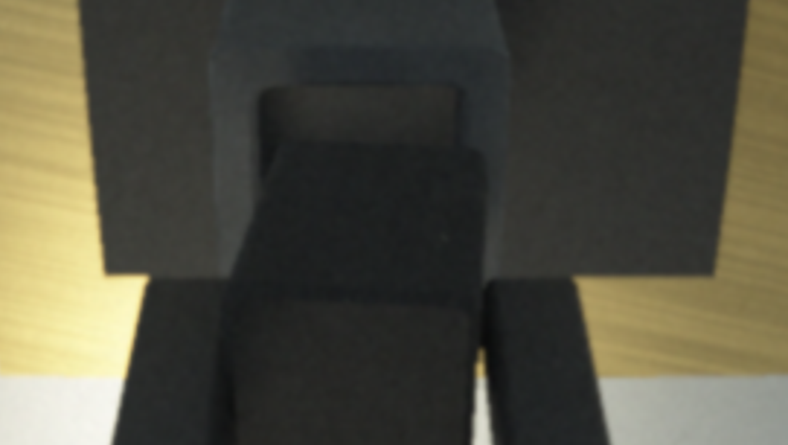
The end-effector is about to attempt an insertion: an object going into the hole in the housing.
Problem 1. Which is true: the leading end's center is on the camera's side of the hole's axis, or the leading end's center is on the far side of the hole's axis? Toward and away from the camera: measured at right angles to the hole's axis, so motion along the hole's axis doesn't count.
far side

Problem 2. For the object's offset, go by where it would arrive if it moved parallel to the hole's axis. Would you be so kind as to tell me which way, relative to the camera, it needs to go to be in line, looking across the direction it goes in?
Toward the camera

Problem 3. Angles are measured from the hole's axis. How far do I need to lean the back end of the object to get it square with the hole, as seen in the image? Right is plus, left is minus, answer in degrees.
6°

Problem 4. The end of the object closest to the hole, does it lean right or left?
It leans right.

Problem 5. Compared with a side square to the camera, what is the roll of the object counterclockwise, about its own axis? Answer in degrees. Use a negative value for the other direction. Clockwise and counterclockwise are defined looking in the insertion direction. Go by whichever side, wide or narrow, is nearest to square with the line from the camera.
+9

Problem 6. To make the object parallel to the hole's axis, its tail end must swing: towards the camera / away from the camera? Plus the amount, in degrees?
away, 1 deg
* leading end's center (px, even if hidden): [381, 234]
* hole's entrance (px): [359, 181]
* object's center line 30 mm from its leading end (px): [357, 361]
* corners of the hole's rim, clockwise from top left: [255, 88], [464, 88], [457, 269], [262, 269]
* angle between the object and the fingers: 9 deg
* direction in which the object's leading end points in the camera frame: [0.10, -0.49, 0.87]
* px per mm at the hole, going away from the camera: 6.8
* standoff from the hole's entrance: 8.8 mm
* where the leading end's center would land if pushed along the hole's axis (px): [380, 203]
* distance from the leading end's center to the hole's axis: 4.3 mm
